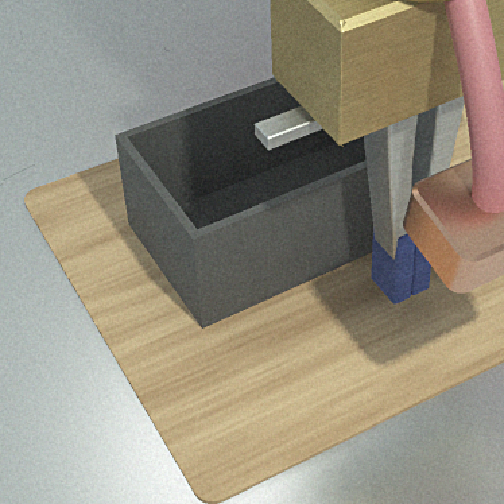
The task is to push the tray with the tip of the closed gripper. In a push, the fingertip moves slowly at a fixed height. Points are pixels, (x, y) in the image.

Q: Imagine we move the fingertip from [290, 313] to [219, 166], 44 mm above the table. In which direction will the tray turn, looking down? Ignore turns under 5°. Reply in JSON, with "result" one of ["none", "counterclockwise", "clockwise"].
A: {"result": "clockwise"}
